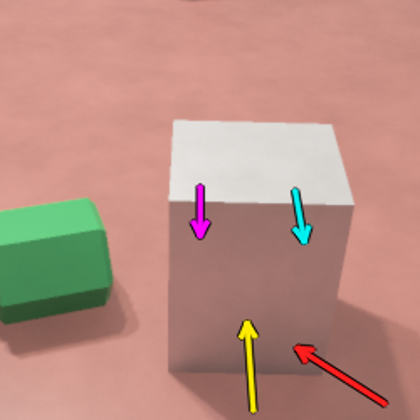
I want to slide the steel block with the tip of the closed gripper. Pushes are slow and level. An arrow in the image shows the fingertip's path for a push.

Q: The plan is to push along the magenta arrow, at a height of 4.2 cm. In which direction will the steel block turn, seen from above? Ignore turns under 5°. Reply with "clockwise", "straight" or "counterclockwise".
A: counterclockwise

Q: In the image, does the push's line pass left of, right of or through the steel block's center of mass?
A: Left of it

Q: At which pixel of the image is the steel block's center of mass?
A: (248, 249)

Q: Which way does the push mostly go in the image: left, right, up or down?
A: down

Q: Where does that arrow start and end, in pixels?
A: From (200, 186) to (200, 235)
